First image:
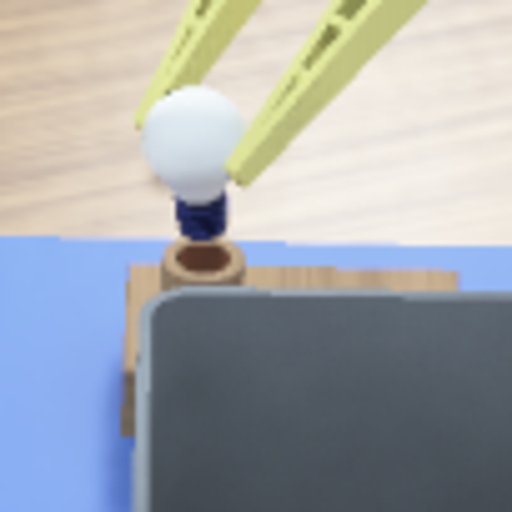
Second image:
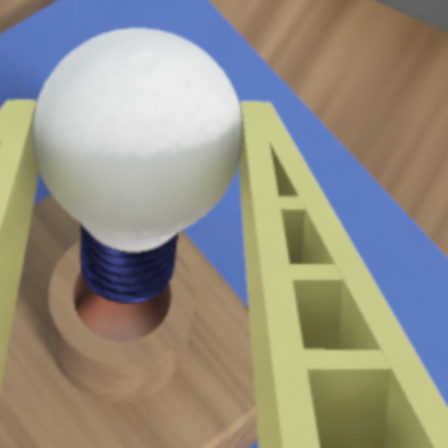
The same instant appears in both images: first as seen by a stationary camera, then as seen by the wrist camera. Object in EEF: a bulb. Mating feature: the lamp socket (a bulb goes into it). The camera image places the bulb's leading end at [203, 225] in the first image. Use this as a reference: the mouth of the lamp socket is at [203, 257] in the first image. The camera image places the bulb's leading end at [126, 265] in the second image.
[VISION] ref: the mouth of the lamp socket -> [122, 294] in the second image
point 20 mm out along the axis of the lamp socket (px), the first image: [206, 186]
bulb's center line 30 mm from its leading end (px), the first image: [192, 125]
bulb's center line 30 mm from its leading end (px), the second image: [140, 109]
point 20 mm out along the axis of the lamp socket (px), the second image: [127, 229]
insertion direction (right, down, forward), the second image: [-0.07, 0.50, 0.86]
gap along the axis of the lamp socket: 9.1 mm
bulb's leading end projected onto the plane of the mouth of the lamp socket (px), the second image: [124, 293]
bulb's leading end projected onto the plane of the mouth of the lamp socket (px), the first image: [202, 257]

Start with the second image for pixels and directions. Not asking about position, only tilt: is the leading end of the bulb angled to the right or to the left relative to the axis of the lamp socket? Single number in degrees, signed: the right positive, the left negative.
0

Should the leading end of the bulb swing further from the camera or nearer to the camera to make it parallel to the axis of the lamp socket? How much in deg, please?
further, 10°

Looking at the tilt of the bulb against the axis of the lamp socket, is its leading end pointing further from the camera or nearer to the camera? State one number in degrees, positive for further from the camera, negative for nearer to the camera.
-10
